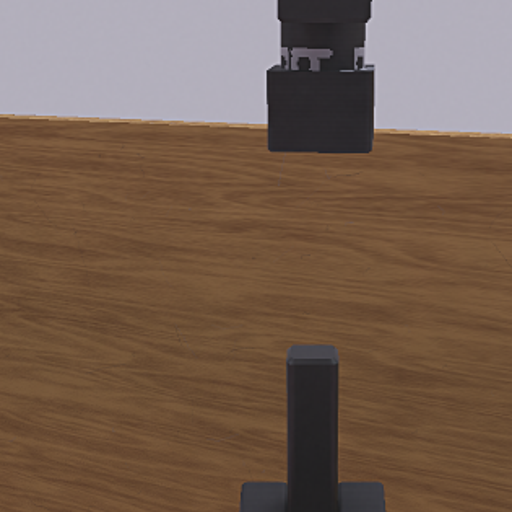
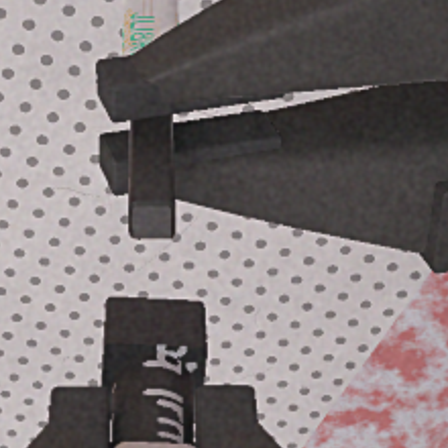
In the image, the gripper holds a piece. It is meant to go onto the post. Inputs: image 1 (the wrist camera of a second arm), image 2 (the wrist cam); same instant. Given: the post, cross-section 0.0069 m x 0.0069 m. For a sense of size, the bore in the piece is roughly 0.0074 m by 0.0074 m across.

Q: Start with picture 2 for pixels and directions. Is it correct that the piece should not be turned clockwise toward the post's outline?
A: Yes
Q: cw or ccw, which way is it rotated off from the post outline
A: cw
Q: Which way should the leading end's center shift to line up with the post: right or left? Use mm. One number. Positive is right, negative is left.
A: 0
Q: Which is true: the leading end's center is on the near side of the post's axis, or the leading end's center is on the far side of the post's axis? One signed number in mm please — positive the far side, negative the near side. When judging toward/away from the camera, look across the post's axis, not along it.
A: -1
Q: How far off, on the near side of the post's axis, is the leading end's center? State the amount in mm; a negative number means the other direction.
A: +1
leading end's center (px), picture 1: [322, 145]
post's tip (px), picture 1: [312, 351]
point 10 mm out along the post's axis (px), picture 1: [312, 277]
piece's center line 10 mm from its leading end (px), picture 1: [322, 61]
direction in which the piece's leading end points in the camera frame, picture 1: [0.00, 0.95, 0.33]
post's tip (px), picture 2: [152, 222]
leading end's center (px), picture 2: [152, 335]
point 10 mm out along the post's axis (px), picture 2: [152, 264]
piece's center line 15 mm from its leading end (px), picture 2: [153, 417]
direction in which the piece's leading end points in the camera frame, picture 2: [-0.01, -0.58, 0.81]
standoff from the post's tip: 27 mm
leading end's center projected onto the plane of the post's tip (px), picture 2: [151, 215]
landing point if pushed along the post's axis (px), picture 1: [321, 351]
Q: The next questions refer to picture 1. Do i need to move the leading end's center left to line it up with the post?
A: yes
